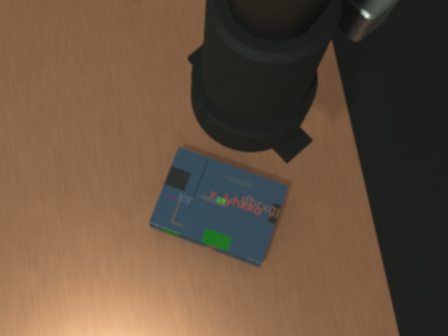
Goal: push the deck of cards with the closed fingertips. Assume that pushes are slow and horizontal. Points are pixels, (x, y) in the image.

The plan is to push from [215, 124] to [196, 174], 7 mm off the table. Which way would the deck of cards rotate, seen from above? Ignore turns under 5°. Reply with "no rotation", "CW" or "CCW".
CCW
